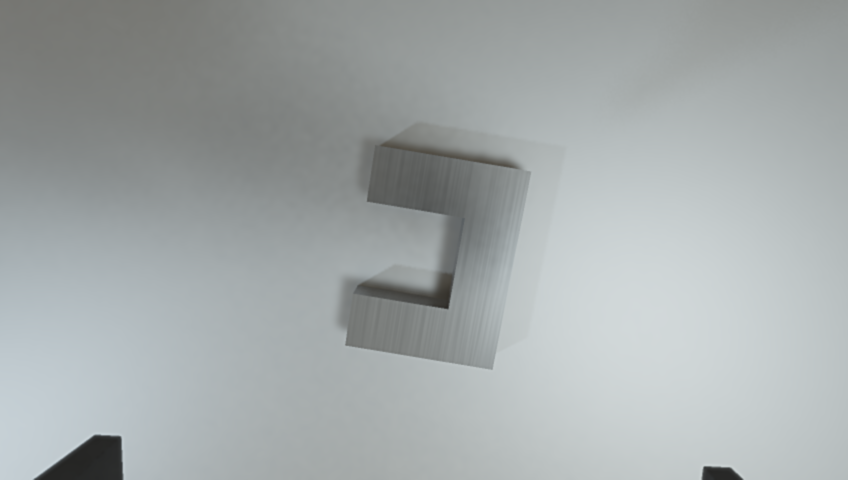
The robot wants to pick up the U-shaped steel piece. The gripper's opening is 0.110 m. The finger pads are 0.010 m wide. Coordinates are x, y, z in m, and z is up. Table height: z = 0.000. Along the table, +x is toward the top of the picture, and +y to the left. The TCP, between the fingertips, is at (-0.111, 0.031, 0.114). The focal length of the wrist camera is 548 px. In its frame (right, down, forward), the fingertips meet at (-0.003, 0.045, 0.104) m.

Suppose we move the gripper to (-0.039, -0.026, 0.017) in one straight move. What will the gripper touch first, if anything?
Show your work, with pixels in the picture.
Path of the gripper's tip: (409, 476) to (585, 120)
Height above the table: 0.114 m to 0.017 m
Nothing is in the way.
Answer: Nothing

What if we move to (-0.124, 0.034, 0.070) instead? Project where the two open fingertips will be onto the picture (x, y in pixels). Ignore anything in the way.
(205, 415) and (605, 436)

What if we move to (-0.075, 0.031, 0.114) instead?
(106, 281) and (714, 310)

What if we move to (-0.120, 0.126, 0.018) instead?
(16, 339) and (312, 354)

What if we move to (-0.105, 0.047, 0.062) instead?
(167, 339) and (554, 358)
